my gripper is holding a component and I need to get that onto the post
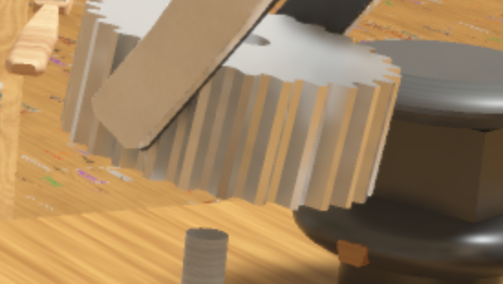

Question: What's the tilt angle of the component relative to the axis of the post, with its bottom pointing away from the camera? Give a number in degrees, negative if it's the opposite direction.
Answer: 0

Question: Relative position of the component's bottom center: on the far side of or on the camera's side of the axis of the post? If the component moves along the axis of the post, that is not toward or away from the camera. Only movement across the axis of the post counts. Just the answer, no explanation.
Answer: Far side

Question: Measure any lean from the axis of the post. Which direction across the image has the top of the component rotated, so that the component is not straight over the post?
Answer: Right

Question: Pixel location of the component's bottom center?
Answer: (215, 154)

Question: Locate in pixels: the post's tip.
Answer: (207, 233)

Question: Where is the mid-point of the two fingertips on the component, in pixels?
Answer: (197, 97)

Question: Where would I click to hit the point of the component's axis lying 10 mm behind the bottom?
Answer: (229, 97)

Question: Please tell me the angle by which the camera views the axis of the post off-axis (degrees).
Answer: 74

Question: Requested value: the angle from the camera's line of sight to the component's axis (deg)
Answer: 76

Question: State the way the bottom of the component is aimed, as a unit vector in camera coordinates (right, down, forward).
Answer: [-0.20, 0.94, 0.27]

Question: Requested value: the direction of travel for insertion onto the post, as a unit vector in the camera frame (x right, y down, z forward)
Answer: [-0.07, 0.96, 0.25]

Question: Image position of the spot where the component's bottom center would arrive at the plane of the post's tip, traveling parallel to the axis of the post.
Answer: (209, 225)
